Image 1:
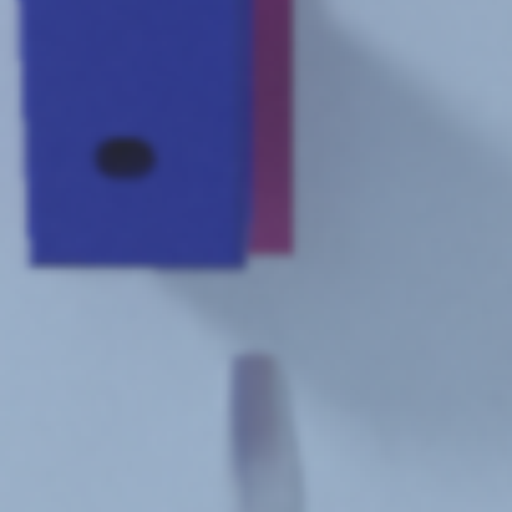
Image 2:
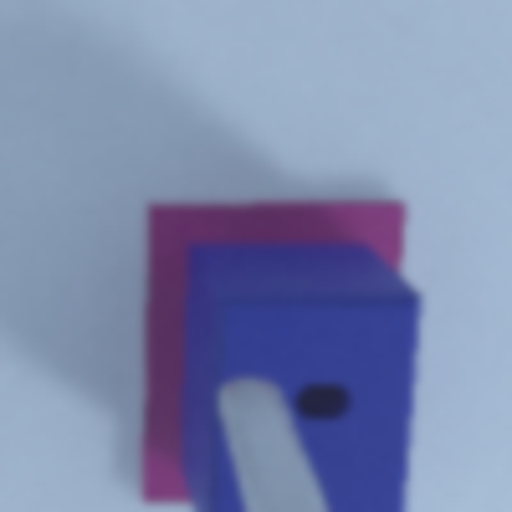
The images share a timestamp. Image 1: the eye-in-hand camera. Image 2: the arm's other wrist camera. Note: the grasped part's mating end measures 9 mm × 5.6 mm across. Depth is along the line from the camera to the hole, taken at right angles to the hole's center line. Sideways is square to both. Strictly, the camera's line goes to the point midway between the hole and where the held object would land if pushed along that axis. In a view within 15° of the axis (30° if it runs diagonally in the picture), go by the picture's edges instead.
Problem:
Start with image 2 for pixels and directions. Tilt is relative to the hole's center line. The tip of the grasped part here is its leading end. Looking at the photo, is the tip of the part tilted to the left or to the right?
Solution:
To the right.
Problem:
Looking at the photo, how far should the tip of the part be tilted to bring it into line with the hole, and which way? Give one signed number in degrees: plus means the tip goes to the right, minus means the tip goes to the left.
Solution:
-2.8°
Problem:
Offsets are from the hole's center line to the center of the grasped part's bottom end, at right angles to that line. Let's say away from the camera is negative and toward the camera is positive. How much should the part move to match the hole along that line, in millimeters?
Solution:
-29.1 mm
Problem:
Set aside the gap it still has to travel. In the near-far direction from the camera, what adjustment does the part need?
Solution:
Move it farther from the camera.
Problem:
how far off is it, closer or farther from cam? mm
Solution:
closer, 29.1 mm
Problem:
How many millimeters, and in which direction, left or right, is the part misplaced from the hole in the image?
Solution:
9.9 mm, left
